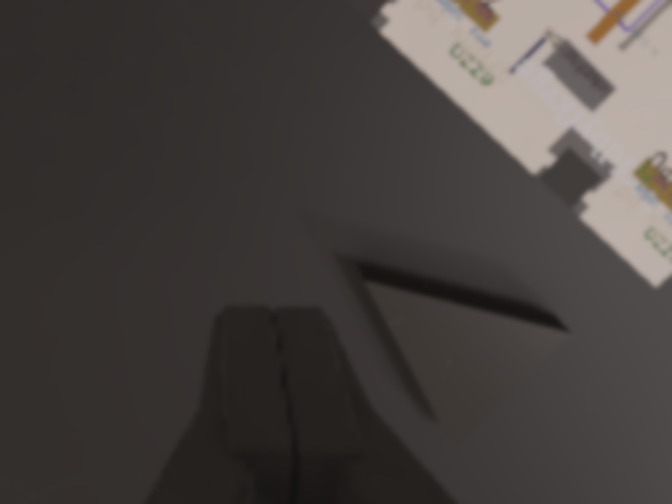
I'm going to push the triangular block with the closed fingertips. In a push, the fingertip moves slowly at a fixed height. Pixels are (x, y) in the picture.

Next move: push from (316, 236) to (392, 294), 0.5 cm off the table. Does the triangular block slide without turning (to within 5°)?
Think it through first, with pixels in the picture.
In the picture, it goes mostly right.
The center of mass is at (457, 346).
The push's line passes through the center of mass.
Pushing right, through the center of mass, slides it with almost no turn.
Answer: Yes
